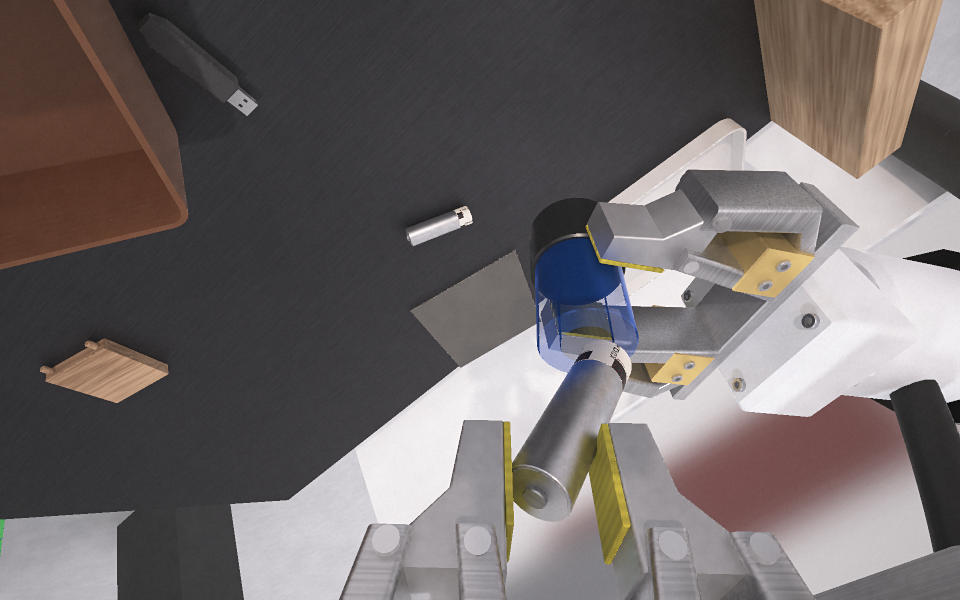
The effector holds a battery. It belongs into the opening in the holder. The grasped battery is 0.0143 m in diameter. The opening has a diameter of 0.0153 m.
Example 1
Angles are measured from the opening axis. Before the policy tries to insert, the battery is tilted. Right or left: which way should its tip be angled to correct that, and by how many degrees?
Left, 21 degrees
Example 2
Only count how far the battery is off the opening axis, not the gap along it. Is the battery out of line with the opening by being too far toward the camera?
No
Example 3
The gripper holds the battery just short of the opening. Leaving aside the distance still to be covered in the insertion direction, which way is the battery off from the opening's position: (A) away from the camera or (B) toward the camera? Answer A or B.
A
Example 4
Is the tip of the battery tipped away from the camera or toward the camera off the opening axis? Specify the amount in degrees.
Away, 20°
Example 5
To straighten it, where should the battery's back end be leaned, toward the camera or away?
It should be leaned away from the camera.
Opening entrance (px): (587, 344)
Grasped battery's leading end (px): (605, 361)
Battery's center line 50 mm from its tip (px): (536, 495)
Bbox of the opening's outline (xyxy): [560, 326, 614, 361]
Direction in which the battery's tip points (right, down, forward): [0.48, -0.42, 0.77]
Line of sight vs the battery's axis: 36°
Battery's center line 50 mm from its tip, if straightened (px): (638, 556)
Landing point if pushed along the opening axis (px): (603, 348)
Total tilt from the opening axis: 29°
